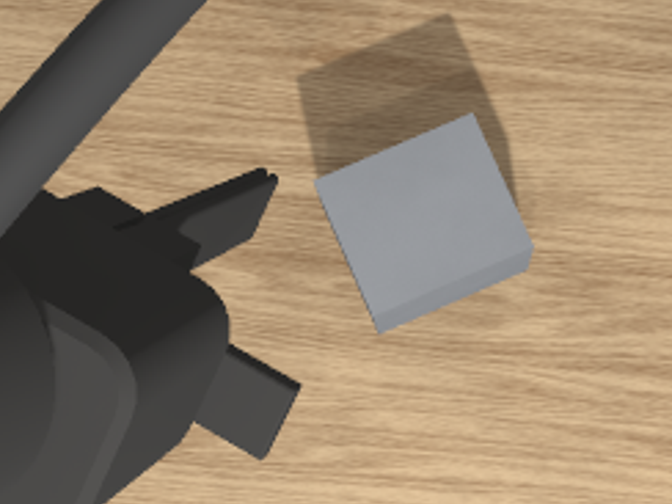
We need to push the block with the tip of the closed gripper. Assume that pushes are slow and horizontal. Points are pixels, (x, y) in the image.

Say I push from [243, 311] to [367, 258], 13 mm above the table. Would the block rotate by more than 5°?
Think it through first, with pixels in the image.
In the image, it goes mostly right.
The center of mass is at [424, 227]. Projected to the push's height, it's at [424, 232].
The push's line passes through the center of mass.
Pushing right, through the center of mass, slides it with almost no turn.
Answer: No
